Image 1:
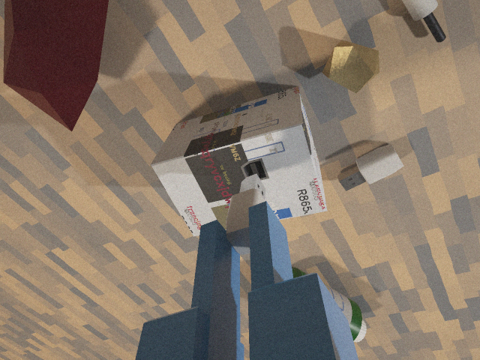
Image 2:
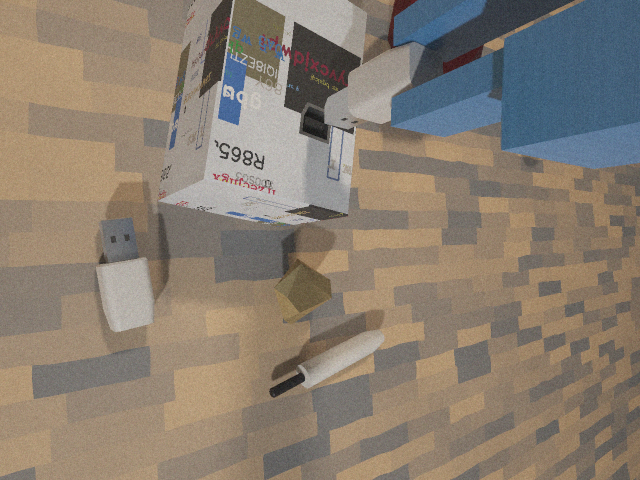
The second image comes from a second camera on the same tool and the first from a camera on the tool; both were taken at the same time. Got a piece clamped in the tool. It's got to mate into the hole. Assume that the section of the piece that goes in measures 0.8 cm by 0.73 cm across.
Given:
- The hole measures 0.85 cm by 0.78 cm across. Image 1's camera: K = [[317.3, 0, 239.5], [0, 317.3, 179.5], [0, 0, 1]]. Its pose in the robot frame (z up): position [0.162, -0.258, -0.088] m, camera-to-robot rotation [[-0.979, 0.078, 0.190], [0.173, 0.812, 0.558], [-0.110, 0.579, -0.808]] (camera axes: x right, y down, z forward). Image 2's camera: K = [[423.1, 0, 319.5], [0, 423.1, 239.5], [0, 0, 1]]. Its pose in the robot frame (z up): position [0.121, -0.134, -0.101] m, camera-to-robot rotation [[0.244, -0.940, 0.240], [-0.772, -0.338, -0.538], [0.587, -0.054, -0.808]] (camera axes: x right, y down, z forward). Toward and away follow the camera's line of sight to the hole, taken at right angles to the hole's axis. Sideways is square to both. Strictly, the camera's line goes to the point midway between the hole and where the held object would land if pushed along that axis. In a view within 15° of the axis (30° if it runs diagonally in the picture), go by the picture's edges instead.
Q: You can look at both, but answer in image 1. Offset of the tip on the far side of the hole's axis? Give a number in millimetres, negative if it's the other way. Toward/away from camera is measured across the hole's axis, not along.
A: 0.0

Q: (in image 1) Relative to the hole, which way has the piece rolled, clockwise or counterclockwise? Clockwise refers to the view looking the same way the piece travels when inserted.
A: counterclockwise
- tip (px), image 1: [252, 183]
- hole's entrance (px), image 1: [254, 171]
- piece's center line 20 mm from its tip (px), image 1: [248, 218]
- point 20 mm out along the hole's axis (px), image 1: [250, 201]
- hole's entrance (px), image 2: [316, 122]
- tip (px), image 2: [335, 113]
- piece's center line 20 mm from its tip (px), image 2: [389, 87]
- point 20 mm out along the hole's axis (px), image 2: [363, 100]
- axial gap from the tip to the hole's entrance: 9.1 mm
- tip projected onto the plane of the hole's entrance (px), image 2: [315, 122]
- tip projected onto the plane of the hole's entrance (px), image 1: [254, 171]
